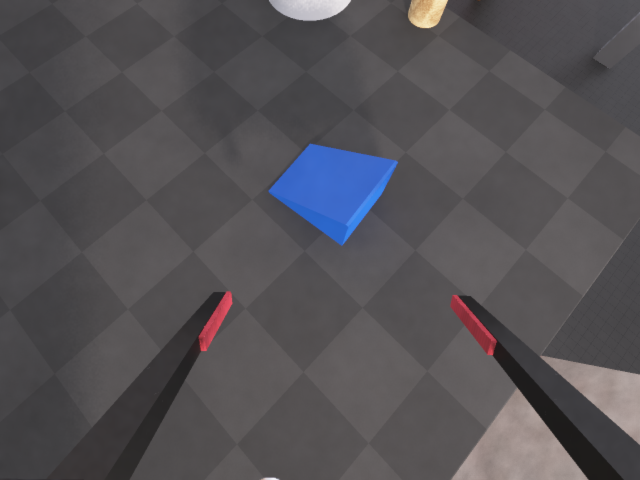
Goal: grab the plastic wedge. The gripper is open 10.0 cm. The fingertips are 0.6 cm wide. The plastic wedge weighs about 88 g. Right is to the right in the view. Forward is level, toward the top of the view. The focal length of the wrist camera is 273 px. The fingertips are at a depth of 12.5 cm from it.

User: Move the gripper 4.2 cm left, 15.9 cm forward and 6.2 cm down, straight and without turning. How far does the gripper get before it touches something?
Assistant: About 8.0 cm

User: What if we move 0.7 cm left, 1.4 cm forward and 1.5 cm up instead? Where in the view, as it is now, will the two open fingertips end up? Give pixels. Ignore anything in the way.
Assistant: (207, 260) and (446, 264)

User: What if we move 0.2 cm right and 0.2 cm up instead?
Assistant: (235, 296) and (458, 300)

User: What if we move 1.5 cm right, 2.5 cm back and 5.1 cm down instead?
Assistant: (279, 343) and (441, 346)

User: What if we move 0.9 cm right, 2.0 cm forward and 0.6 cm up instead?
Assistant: (250, 252) and (471, 255)
